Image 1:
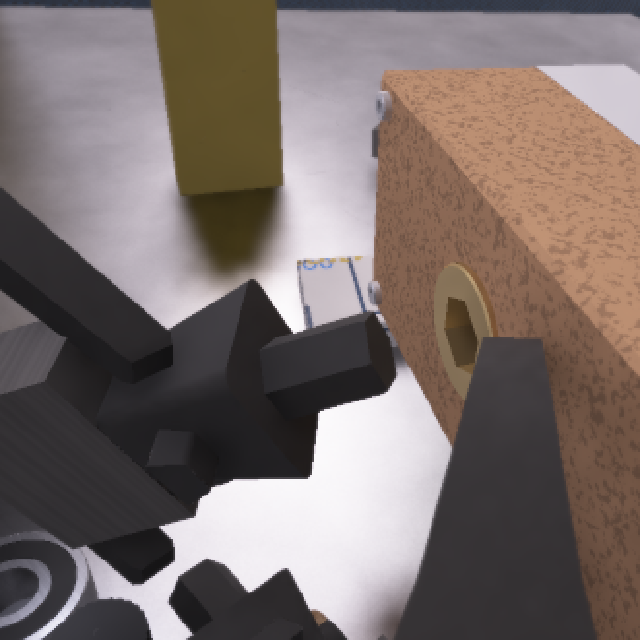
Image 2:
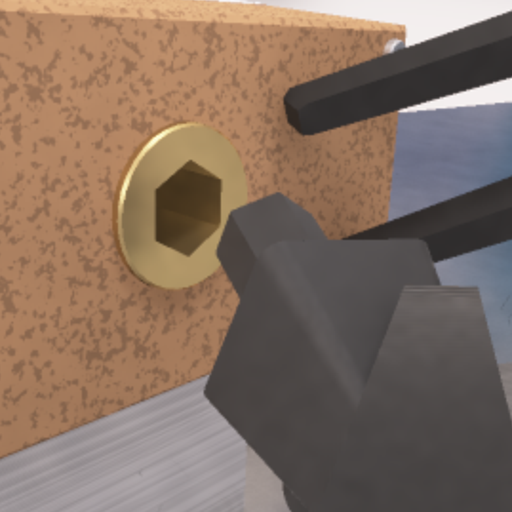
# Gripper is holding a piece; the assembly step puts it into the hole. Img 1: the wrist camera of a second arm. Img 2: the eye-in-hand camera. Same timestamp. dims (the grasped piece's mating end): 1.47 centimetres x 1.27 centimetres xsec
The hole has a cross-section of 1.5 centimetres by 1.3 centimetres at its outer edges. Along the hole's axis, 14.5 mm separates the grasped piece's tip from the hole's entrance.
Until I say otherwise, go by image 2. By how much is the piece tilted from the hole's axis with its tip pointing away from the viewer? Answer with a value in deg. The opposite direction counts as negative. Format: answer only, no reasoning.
11
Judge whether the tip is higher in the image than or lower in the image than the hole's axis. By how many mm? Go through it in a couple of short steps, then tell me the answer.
Tip at (262, 230), hole at (189, 209)
Gap along the axis ≈ 14.5 mm
Pushed straight in, it lands at (189, 208)
Its miss has a component of 0.9 px toward the top of the picture
Scale that way ≈ 6.68 px/mm
Offset = 0.9 / 6.68 = 0.1 mm
Answer: 0.1 mm higher
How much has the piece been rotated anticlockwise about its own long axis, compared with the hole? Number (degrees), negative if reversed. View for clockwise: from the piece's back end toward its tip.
0
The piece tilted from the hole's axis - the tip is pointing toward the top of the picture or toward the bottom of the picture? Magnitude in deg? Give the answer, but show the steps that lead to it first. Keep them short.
Tip at (262, 230)
20 mm back along its center line: (322, 330)
If it were straight, that would be at (377, 265)
The difference has a component of 78.0 px toward the bottom of the picture
At about 7.65 px/mm, that's 78.0 / 7.65 = 10.2 mm
Its back end leans asin(10.2 / 20) = 31° that way, so its tip points toward the top of the picture
Answer: 31 degrees up
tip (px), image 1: (381, 350)
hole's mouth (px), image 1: (460, 335)
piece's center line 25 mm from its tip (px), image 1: (244, 389)
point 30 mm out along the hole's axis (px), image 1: (286, 369)
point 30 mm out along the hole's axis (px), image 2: (349, 258)
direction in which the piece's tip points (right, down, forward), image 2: [-0.49, -0.70, 0.52]
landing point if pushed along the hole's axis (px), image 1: (460, 334)
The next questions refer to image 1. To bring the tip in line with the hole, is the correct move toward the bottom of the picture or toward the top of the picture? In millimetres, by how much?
0.1 mm down
